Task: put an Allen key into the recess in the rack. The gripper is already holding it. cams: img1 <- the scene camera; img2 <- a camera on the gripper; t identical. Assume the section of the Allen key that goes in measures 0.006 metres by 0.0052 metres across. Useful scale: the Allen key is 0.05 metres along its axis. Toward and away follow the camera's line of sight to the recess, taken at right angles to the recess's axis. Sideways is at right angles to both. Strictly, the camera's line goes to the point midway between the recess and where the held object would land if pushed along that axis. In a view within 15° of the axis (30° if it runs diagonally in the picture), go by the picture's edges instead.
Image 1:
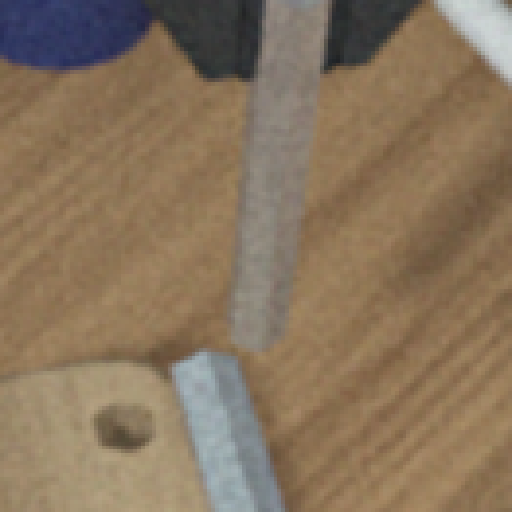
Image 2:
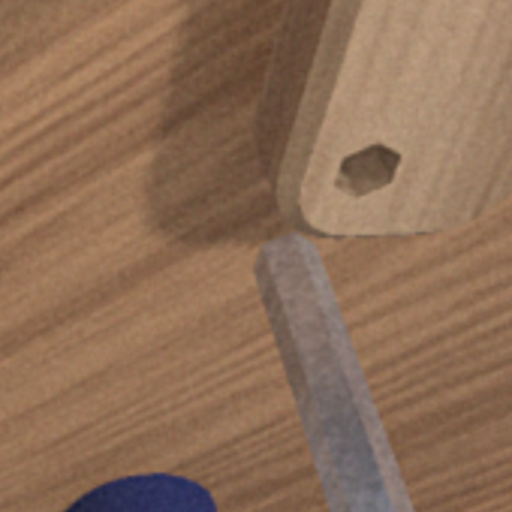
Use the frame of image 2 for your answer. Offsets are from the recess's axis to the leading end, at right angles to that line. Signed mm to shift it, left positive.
-10 mm

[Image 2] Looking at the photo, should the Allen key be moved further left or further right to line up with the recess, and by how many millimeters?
Further right, 10 mm

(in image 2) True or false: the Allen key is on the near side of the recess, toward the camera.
True

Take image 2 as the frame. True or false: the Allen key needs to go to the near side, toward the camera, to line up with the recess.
False

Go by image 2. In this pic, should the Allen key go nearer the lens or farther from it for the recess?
Farther
